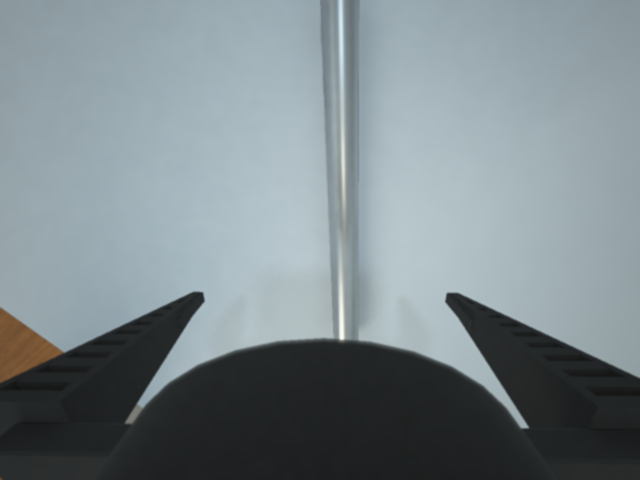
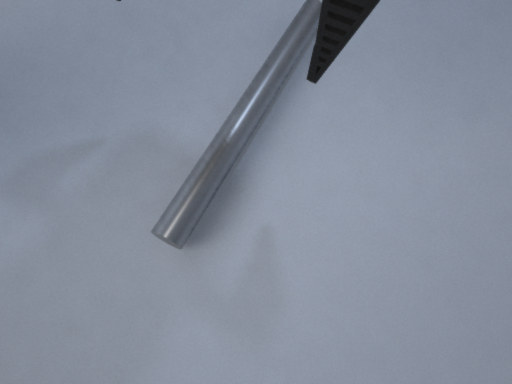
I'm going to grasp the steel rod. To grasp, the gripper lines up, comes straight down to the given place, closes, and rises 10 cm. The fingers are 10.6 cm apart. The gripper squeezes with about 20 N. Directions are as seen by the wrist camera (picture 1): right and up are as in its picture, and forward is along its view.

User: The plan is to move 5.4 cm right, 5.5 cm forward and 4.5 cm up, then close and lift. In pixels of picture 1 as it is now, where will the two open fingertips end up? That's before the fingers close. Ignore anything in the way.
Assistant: (323, 210) and (483, 209)

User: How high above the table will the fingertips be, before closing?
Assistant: 0.7 cm

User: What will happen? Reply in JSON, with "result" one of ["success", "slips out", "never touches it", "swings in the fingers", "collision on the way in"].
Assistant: {"result": "success"}

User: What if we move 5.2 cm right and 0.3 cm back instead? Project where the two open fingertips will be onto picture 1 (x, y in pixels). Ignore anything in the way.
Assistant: (321, 298) and (572, 298)

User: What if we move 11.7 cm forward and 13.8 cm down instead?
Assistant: (265, 414) and (379, 415)

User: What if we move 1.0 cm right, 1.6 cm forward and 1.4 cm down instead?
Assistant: (239, 315) and (449, 316)

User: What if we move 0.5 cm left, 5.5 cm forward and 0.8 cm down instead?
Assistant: (235, 289) and (394, 289)

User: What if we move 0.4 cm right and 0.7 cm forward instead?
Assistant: (219, 292) and (445, 293)
